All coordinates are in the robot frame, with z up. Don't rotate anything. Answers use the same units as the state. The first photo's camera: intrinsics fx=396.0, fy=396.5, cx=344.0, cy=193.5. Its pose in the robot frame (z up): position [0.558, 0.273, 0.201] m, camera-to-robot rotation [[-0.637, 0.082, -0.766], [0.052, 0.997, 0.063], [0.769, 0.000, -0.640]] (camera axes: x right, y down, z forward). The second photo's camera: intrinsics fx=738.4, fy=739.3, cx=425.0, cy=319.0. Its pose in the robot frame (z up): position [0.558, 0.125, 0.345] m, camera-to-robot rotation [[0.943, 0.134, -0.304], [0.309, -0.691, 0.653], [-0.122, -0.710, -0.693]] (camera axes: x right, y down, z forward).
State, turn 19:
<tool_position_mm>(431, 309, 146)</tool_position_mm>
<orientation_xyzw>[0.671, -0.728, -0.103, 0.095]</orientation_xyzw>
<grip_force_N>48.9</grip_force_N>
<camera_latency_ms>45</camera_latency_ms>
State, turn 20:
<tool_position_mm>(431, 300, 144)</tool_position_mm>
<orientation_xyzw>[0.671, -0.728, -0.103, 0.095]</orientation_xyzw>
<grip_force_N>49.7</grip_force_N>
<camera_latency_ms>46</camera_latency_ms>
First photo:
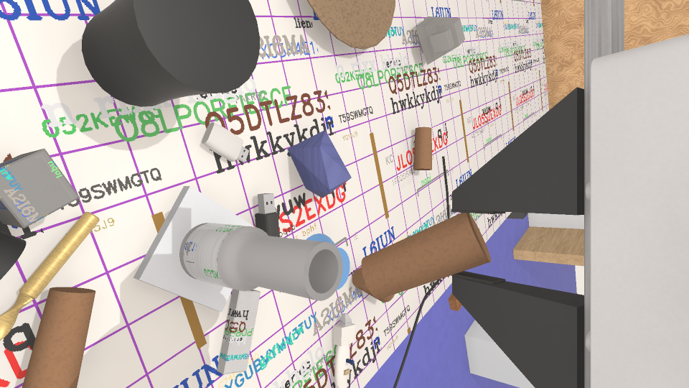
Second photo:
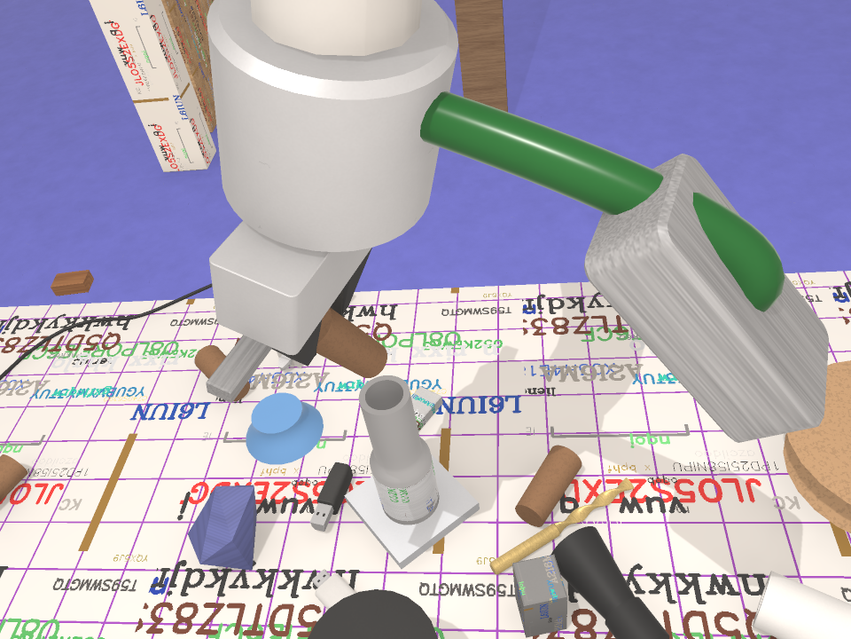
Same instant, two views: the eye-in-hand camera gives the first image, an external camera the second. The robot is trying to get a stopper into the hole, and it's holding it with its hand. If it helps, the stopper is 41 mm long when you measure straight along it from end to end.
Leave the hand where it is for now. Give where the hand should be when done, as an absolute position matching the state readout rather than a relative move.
(431, 300, 144)

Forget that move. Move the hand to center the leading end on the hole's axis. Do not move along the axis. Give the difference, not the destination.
(2, 0, 0)

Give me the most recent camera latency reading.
46 ms

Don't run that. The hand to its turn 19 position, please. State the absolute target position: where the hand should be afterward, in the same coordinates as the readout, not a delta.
(431, 309, 146)
